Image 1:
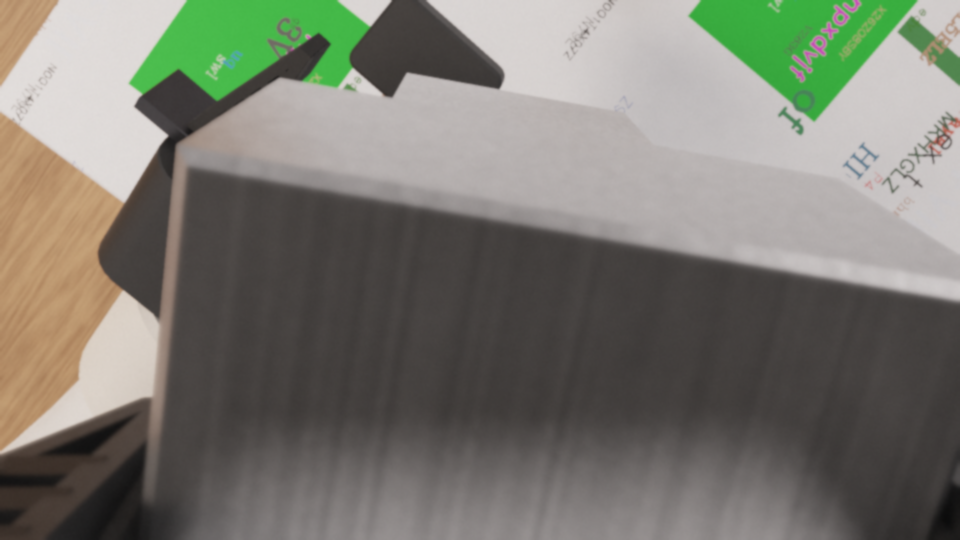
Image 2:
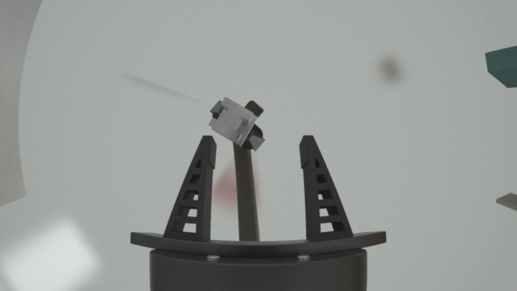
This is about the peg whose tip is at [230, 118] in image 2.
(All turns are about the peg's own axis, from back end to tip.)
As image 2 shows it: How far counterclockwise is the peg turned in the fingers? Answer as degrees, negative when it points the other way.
11
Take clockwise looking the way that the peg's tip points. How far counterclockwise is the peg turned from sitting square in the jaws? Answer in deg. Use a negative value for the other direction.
-11
